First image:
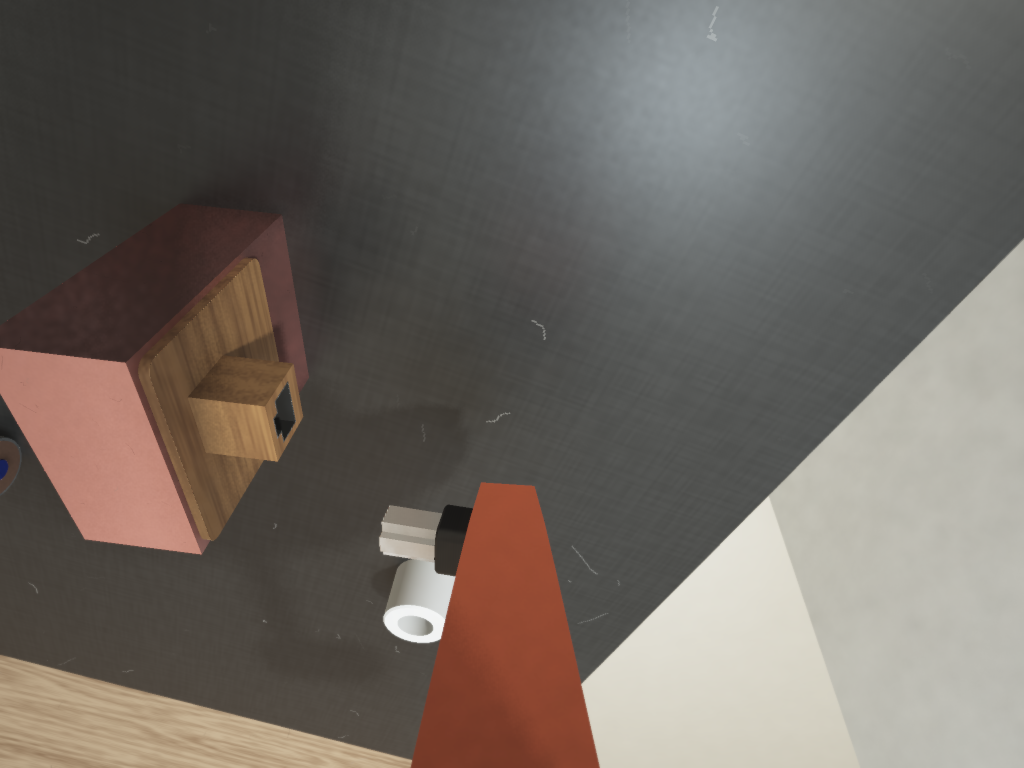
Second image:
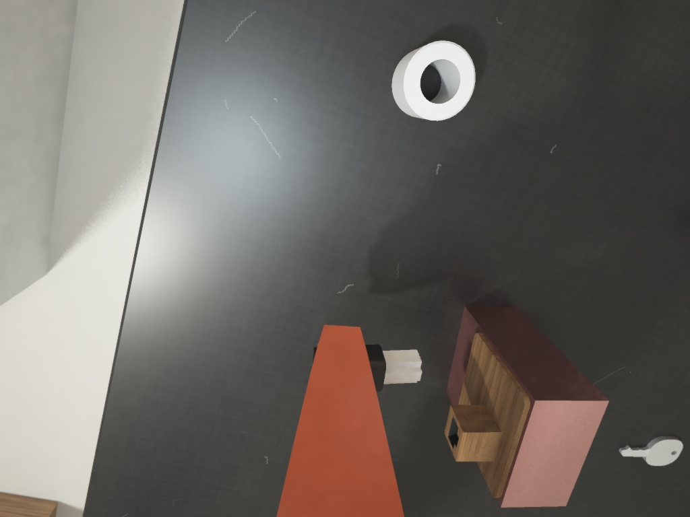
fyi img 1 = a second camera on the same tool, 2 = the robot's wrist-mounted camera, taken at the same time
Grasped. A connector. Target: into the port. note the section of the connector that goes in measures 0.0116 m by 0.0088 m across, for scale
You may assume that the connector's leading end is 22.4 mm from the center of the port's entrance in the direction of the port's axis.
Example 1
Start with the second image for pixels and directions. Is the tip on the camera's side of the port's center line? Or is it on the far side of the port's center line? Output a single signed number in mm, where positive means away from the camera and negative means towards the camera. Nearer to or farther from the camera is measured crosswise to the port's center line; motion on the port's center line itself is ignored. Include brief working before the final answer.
The second image: tip at (417,366), port at (453,432)
The first image: tip at (386,529), port at (285,412)
Let g be the gap along the axis, d the offset away from the second image's camera, and s the offset downward in the second image
s ≈ -26.5 mm
In the second image it looks 11.3 mm out along the axis: 0.94 g + 0.35 d + 0.02 s = 11.3
In the first image it looks 28.1 mm across the axis (down is positive): -1.0 d - 0.1 s = 28.1
Solving: g = 22.1 mm, d = -25.5 mm
So: -25.5
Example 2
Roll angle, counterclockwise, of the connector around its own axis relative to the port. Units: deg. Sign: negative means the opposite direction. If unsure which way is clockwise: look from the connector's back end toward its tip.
-8
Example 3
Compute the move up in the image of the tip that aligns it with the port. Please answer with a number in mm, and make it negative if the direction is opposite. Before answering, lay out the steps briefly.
Tip at (417,366), port at (453,432)
Gap along the axis ≈ 22.4 mm
Pushed straight in, it lands at (470,366)
Its miss has a component of 66.0 px up in the image
Scale that way ≈ 2.49 px/mm
Offset = 66.0 / 2.49 = 26.5 mm
So: -26.5
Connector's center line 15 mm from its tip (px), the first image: (440,538)
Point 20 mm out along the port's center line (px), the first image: (369,422)
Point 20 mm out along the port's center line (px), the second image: (409,432)
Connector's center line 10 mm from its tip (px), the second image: (393,367)
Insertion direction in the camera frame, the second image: [0.99, 0.04, 0.10]
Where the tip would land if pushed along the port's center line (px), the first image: (304,519)
